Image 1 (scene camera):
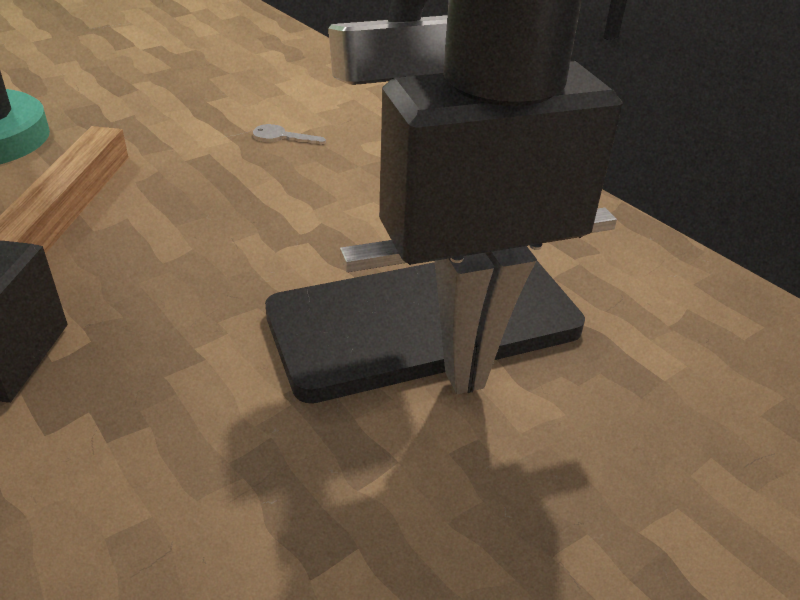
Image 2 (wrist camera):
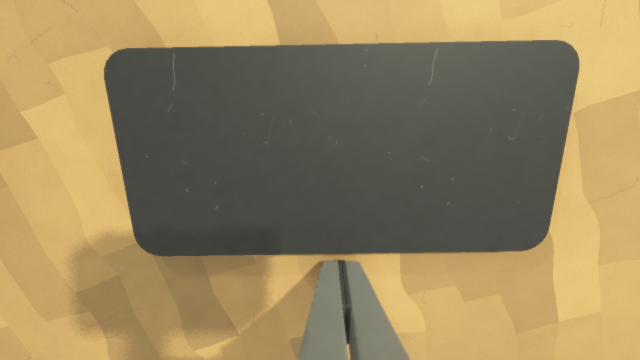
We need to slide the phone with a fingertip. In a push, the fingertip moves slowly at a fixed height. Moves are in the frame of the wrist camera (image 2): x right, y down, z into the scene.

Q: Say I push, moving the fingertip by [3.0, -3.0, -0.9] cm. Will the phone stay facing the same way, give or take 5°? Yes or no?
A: No

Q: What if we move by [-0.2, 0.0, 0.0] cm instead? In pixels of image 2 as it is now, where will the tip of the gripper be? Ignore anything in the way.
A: [336, 275]
